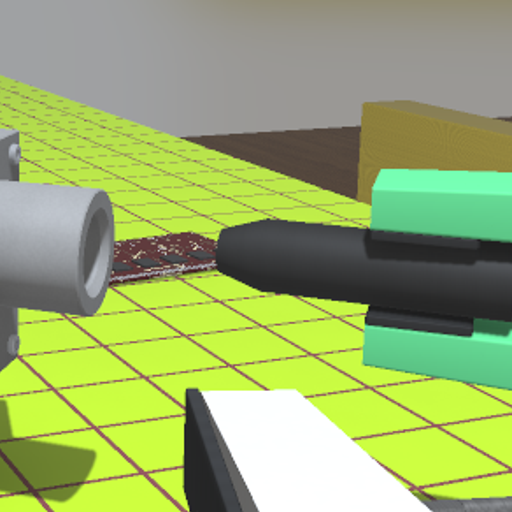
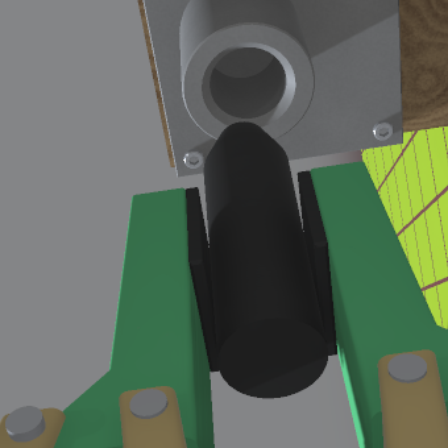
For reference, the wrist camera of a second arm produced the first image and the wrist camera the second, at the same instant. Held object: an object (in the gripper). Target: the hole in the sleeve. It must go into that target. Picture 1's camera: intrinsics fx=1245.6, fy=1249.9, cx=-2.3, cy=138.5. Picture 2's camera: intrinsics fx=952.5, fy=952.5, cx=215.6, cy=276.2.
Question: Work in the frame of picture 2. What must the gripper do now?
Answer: Tilt the object's rear end 2° toward the viewer, pivoting on its leading end. Shift the object 3.1 mm to the right and 2.0 mm away from the viewer. Then push it straight in.

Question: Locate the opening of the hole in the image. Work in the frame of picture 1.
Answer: (97, 252)

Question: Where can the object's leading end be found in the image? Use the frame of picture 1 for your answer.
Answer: (221, 250)

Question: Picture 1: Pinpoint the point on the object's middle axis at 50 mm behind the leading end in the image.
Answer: (453, 275)

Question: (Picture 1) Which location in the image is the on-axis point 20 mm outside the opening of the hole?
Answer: (180, 261)

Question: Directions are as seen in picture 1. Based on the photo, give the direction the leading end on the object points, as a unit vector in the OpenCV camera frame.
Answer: [-0.91, -0.07, 0.40]

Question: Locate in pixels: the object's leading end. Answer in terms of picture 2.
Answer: (242, 143)

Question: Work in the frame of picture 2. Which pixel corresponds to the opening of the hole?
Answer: (248, 87)

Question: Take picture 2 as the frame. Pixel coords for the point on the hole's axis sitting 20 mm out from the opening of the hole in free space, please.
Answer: (255, 128)

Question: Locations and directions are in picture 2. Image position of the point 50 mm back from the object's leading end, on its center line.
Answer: (265, 306)

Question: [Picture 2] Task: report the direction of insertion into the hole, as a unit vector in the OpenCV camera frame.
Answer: [-0.05, -0.59, 0.80]

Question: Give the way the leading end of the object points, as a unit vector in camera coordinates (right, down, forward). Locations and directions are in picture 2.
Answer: [-0.05, -0.62, 0.78]

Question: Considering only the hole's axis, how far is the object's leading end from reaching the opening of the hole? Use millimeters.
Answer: 28.9 mm

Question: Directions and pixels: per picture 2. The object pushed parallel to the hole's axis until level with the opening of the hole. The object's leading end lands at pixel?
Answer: (233, 81)

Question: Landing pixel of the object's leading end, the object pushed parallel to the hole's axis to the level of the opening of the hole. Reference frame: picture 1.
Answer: (99, 237)

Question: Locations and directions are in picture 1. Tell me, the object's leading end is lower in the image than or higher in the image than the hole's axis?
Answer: Higher

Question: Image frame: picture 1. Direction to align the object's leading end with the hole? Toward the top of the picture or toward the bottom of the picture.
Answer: Down

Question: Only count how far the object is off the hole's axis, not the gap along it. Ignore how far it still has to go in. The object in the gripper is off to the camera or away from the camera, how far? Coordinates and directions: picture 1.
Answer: Away from the camera, 1.0 mm.

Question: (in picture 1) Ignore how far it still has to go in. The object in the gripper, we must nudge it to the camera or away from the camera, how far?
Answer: To the camera, 1.0 mm.
